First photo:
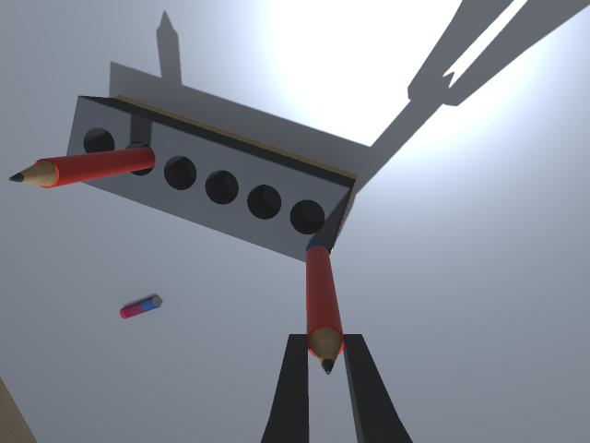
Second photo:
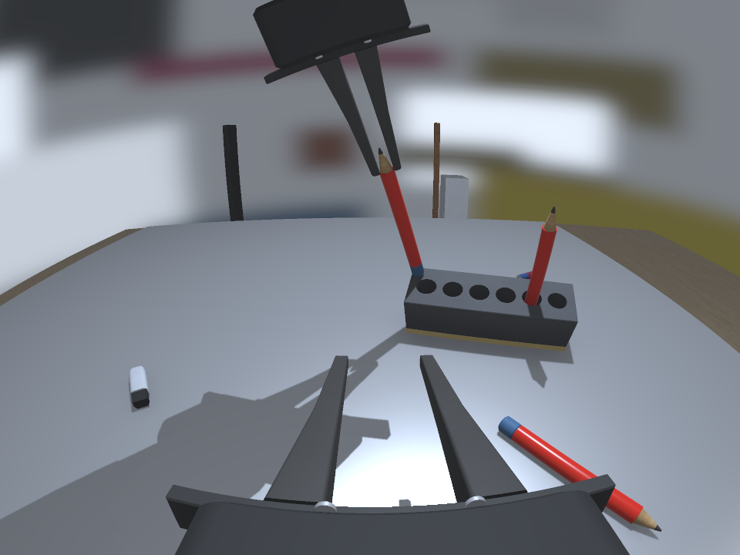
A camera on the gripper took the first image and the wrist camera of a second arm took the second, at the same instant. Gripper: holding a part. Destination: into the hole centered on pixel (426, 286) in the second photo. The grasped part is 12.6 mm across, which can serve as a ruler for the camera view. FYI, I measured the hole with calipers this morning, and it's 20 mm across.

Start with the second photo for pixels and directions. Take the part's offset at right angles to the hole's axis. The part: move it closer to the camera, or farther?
Closer
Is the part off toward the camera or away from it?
away
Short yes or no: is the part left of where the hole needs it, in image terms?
Yes
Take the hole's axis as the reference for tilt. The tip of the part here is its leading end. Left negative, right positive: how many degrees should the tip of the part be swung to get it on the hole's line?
-9.6°
